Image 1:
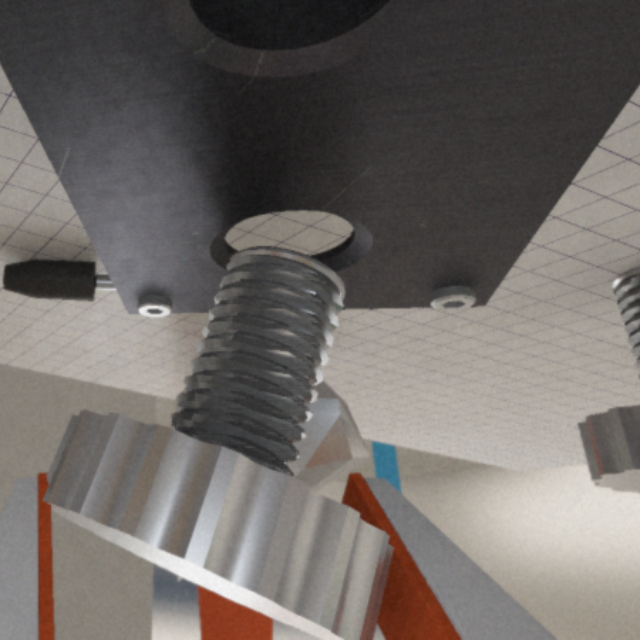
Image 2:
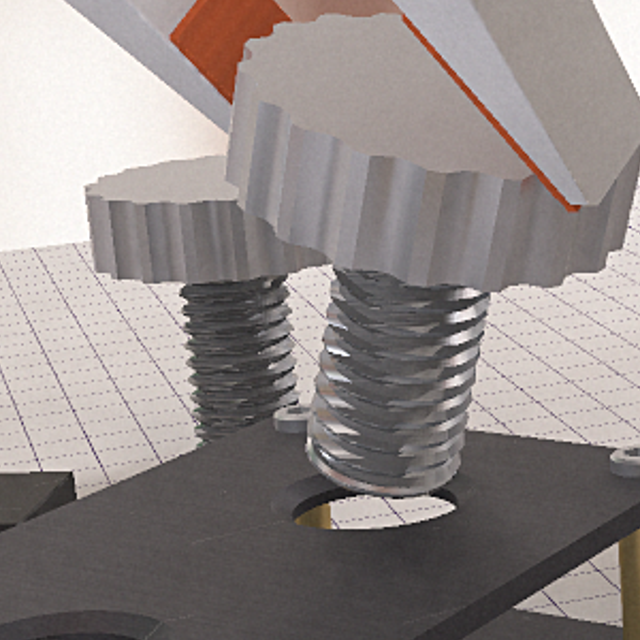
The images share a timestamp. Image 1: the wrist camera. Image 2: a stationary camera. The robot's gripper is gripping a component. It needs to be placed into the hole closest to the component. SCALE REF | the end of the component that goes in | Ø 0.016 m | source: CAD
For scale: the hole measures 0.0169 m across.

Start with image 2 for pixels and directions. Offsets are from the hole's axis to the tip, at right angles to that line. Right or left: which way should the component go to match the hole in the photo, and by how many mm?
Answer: Left, 1 mm
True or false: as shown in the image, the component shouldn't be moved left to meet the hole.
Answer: False
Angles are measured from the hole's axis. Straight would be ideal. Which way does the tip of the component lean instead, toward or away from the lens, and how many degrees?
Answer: Away from the lens, 14.2°
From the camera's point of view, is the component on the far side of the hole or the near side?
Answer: The far side
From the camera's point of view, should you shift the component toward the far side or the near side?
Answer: The near side
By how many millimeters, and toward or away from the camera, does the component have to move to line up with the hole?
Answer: 1 mm toward the camera.
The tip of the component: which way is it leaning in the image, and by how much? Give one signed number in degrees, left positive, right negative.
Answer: 12.8°
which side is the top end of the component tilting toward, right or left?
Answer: right
